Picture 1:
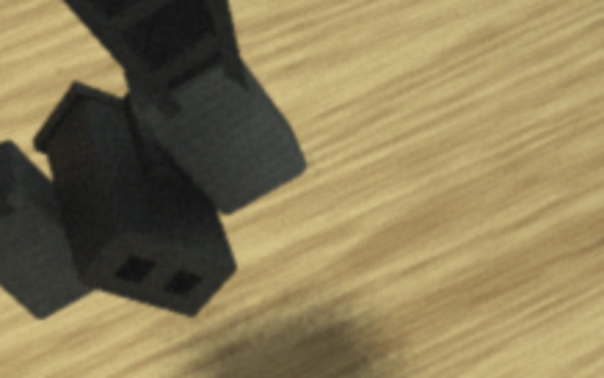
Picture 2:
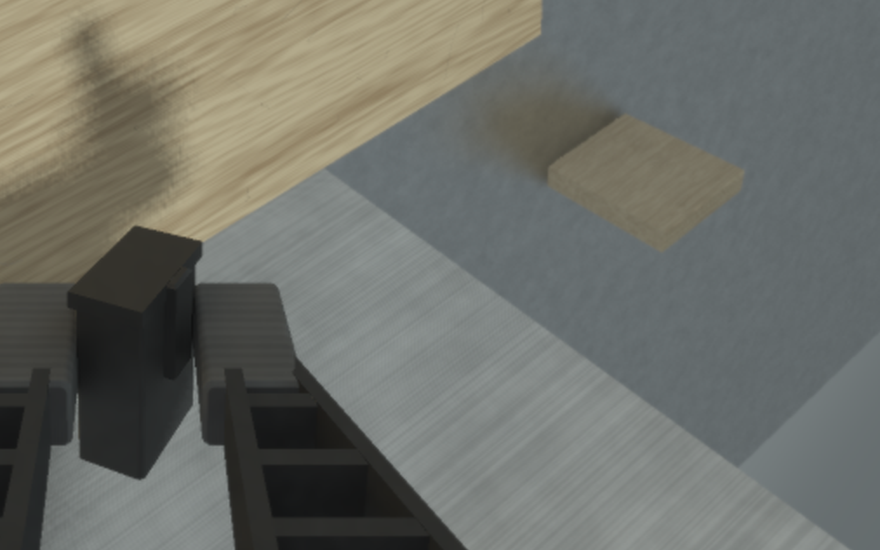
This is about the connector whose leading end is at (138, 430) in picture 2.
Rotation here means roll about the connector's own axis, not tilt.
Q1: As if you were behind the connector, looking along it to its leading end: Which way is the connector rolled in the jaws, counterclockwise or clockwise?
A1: Clockwise

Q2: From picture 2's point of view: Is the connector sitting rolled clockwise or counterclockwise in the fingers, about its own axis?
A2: Clockwise
